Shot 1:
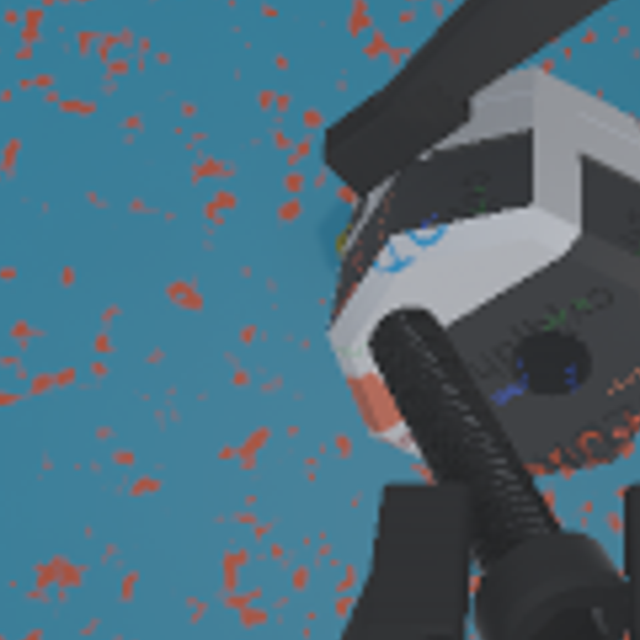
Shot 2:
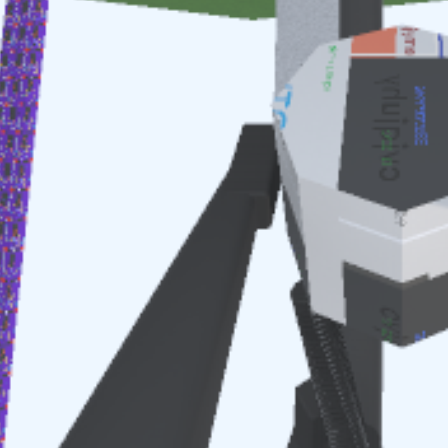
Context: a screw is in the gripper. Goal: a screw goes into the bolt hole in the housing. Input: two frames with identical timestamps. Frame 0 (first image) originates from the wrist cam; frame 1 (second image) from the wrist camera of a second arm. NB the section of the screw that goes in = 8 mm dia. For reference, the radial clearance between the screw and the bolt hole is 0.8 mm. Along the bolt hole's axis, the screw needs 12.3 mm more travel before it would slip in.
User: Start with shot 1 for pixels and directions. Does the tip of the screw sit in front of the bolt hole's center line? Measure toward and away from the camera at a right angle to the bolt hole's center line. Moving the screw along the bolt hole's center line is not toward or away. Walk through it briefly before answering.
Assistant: Shot 1: tip at [404, 336], bolt hole at [550, 364]
Shot 2: tip at [309, 287], bolt hole at [415, 263]
Let g be the gap along the axis, d the offset away from shot 1's camera, and s the offset to the right in shot 1
s ≈ -16.0 mm
In shot 1 it looks -2.8 mm out along the axis: 0.64 g + 0.76 d + 0.06 s = -2.8
In shot 2 it looks 4.7 mm out along the axis: 0.58 g - 0.55 d + 0.6 s = 4.7
Solving: g = 12.4 mm, d = -12.9 mm
Answer: Yes

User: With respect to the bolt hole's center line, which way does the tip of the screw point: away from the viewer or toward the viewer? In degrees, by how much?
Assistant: Away, 4°
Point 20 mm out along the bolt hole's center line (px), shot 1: [551, 491]
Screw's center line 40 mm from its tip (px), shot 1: [555, 615]
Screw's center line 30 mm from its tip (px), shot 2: [343, 419]
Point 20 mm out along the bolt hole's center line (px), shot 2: [414, 329]
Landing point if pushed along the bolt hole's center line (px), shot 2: [305, 245]
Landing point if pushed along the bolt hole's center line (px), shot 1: [413, 264]

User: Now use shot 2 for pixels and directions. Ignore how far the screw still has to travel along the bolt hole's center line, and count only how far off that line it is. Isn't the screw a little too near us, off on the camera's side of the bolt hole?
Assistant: No

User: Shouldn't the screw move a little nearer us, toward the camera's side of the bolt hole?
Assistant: Yes
